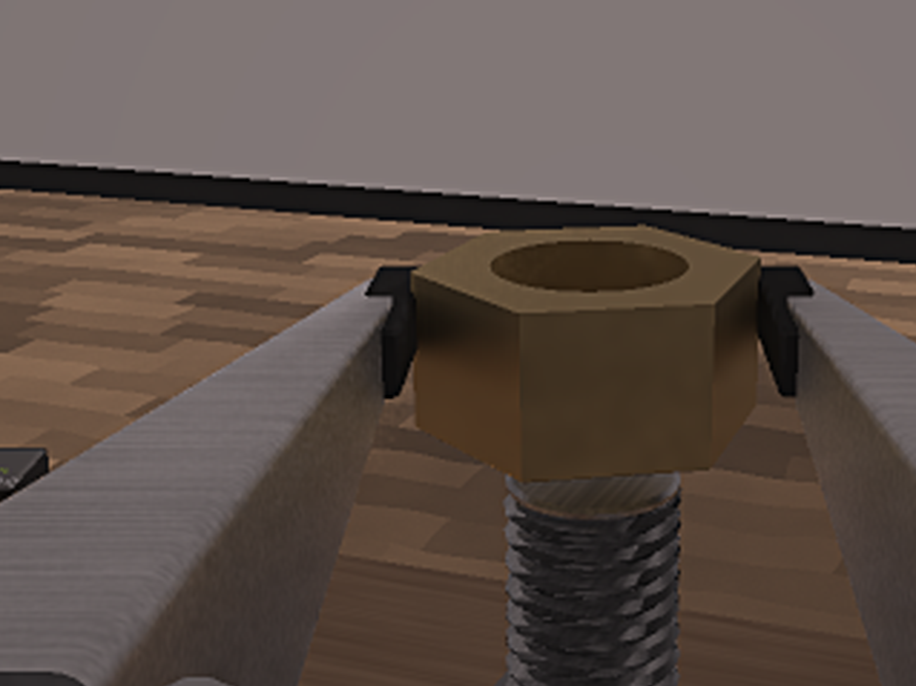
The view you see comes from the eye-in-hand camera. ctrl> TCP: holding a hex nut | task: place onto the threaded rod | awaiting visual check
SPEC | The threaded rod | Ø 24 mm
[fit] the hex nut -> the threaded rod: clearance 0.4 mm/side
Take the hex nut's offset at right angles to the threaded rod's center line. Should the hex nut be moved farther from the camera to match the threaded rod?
Yes
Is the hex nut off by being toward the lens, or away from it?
Toward the lens, 1.7 mm.
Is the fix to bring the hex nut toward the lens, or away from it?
Away from the lens, 1.7 mm.
